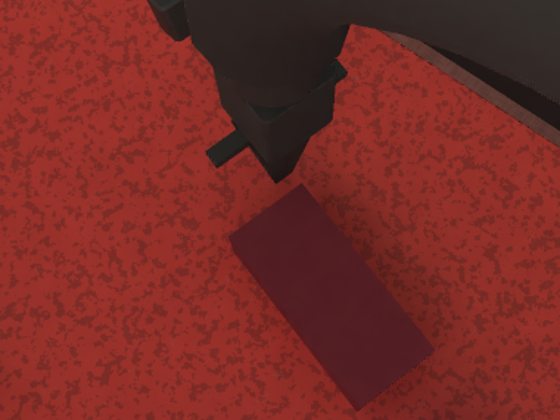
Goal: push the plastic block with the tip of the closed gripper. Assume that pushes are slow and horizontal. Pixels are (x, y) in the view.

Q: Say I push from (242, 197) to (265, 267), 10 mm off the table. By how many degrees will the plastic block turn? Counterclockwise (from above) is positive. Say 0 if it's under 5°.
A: 7
